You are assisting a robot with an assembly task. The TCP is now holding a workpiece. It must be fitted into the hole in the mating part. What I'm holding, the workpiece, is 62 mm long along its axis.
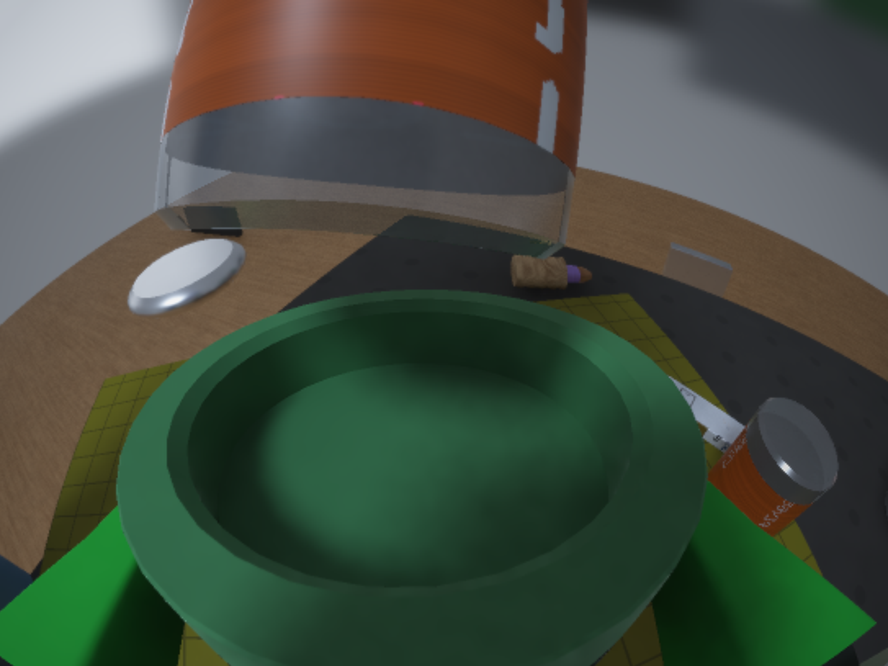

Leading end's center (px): x=359, y=233
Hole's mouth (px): x=406, y=375
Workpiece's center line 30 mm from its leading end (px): x=388, y=23
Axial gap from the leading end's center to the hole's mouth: 18 mm
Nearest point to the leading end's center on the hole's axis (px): x=399, y=237
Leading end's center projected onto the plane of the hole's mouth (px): x=370, y=359
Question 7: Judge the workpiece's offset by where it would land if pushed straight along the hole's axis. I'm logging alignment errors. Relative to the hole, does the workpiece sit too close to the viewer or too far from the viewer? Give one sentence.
It sits too far from the viewer.
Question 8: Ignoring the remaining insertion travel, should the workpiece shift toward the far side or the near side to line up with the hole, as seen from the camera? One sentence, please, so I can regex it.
It should shift toward the near side.
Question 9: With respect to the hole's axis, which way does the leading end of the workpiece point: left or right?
Left
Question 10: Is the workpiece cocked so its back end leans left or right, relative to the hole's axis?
Right
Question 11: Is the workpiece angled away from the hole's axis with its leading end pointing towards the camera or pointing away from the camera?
Towards
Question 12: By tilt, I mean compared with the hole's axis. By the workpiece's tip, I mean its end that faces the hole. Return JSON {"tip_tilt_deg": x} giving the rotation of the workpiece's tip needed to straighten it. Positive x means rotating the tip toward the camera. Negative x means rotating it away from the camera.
{"tip_tilt_deg": -9.0}
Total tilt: 13.1°
